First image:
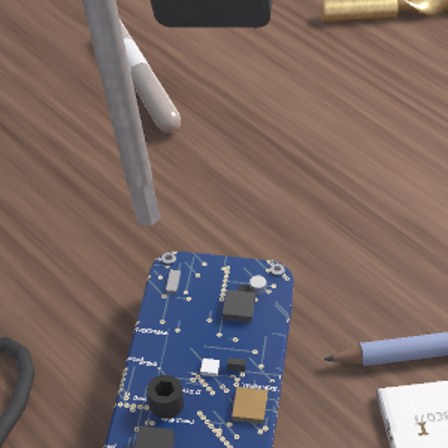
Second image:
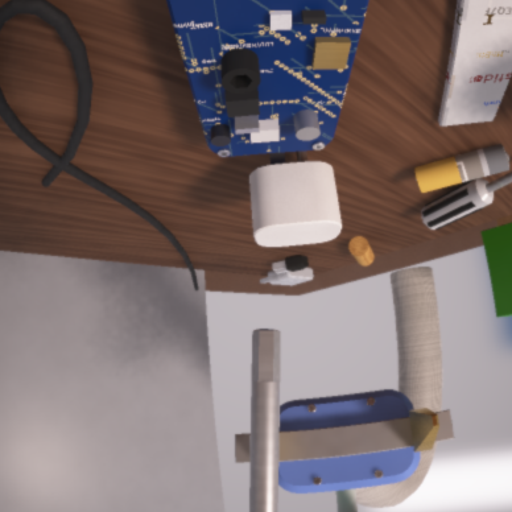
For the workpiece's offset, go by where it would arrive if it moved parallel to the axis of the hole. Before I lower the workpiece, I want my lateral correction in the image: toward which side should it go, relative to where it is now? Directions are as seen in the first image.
The left.
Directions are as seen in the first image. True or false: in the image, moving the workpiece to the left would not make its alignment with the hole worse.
True
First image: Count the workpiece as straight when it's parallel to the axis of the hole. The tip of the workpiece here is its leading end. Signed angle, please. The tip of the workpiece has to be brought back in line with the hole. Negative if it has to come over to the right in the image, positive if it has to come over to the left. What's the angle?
5°
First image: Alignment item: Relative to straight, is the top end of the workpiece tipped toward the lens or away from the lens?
The top end is tipped 5° away from the lens.
